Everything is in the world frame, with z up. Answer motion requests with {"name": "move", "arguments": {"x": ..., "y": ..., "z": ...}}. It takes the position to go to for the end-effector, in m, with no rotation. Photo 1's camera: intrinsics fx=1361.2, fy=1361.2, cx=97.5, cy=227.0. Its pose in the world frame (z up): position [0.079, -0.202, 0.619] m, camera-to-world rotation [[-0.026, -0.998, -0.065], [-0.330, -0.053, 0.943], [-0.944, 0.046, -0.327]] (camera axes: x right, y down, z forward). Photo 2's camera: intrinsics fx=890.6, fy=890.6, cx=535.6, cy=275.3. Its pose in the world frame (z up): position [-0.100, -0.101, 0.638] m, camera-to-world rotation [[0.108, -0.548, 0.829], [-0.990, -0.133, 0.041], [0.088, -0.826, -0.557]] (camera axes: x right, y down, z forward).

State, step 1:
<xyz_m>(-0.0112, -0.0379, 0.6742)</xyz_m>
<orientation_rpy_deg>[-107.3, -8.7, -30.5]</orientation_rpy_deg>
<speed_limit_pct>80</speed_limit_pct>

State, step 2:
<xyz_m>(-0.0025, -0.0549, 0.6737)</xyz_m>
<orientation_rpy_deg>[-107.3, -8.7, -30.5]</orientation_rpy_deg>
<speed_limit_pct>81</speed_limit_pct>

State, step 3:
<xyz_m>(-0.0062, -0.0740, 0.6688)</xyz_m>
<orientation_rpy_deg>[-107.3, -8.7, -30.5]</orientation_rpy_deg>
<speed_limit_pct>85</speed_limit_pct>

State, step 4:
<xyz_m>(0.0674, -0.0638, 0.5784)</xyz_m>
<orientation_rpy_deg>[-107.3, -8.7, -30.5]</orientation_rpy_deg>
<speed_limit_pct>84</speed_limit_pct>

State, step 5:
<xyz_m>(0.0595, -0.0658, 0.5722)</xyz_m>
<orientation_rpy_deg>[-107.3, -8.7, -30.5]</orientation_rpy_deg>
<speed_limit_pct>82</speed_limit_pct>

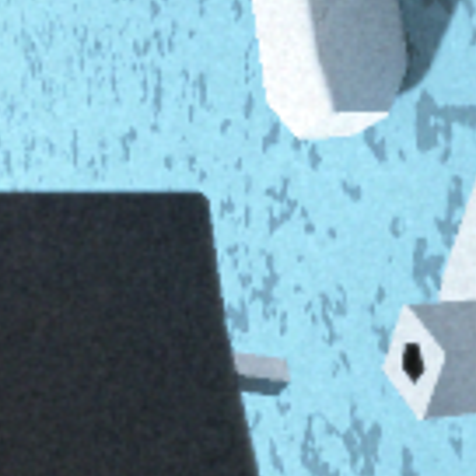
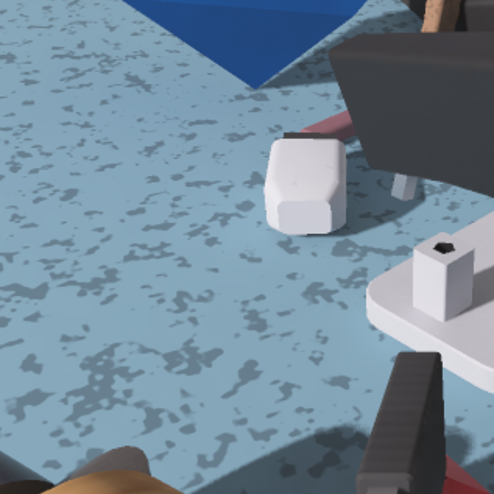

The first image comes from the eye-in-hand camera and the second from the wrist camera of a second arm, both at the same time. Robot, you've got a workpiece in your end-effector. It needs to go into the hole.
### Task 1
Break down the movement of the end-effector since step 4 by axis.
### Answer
(-0.0079, -0.0020, -0.0062)
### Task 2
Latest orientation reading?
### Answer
[-107.3, -8.7, -30.5]
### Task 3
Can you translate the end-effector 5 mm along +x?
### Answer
{"name": "move", "arguments": {"x": 0.0645, "y": -0.0658, "z": 0.5722}}
